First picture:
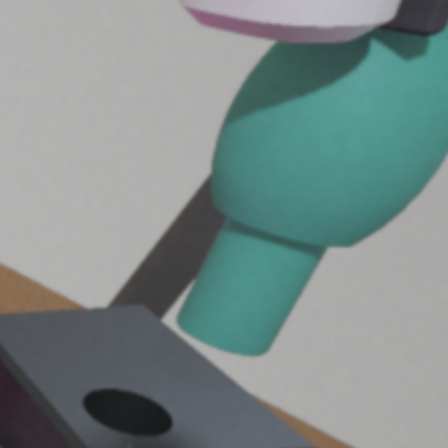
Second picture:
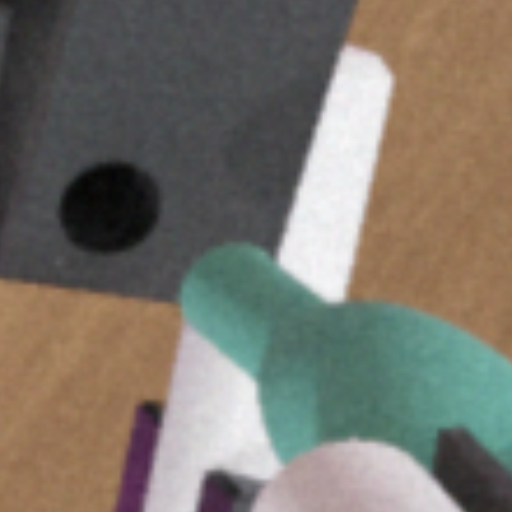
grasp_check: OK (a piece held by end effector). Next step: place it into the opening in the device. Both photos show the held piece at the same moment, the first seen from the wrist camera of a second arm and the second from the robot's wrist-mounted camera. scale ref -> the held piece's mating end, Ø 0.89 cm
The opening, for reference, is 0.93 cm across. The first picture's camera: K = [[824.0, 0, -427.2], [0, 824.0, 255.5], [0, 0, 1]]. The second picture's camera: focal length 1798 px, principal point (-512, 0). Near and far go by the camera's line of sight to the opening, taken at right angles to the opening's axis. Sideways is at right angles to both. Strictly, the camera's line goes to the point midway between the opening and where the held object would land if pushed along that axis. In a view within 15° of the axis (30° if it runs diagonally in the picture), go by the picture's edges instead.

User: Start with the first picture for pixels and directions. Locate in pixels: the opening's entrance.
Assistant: (126, 411)
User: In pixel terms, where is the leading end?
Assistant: (219, 336)
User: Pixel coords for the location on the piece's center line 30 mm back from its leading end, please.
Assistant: (362, 71)
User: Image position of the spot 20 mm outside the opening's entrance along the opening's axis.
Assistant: (169, 265)
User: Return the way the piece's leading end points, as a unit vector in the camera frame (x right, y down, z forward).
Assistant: [-0.12, 0.89, 0.43]
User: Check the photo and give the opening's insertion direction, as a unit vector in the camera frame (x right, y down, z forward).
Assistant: [0.07, 0.89, 0.46]
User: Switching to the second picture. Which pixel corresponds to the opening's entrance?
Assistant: (110, 208)
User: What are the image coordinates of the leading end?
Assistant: (225, 288)
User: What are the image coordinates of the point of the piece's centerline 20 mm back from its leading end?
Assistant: (376, 409)
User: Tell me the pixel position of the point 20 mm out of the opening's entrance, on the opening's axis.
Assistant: (188, 310)
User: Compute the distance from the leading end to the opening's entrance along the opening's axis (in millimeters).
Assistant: 11 mm
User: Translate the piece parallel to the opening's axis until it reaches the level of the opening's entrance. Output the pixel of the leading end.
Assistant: (179, 233)
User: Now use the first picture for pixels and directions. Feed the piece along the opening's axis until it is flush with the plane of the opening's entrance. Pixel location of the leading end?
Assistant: (192, 415)
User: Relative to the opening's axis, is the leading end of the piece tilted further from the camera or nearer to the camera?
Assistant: nearer
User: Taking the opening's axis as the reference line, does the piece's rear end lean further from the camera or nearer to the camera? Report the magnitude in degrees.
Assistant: further, 8 deg
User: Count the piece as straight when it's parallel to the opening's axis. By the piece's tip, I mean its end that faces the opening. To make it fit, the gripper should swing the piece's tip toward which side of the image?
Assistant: Right
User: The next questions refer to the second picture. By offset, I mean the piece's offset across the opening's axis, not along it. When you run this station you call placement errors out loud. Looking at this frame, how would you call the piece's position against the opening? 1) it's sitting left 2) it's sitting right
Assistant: 2
